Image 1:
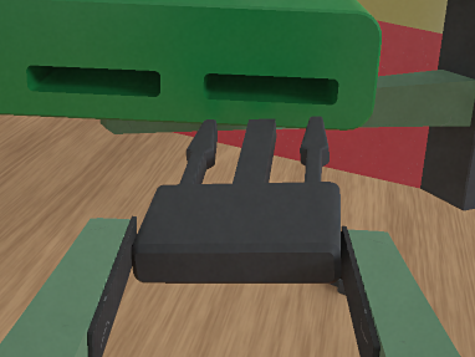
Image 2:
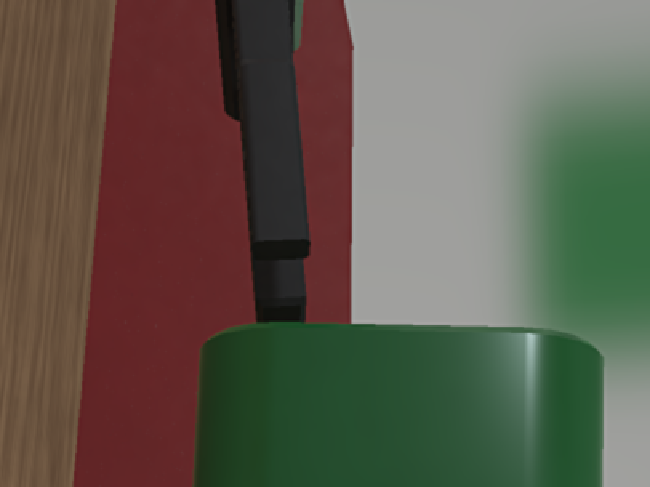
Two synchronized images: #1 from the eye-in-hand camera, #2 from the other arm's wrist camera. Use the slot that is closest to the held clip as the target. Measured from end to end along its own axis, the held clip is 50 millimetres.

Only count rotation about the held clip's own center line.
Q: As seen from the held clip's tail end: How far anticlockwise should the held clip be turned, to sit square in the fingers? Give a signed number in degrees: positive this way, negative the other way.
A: -7.0
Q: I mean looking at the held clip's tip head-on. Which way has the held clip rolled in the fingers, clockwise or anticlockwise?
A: clockwise
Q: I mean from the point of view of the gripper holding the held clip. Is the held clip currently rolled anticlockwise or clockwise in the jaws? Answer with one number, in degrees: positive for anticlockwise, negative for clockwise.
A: 7.0
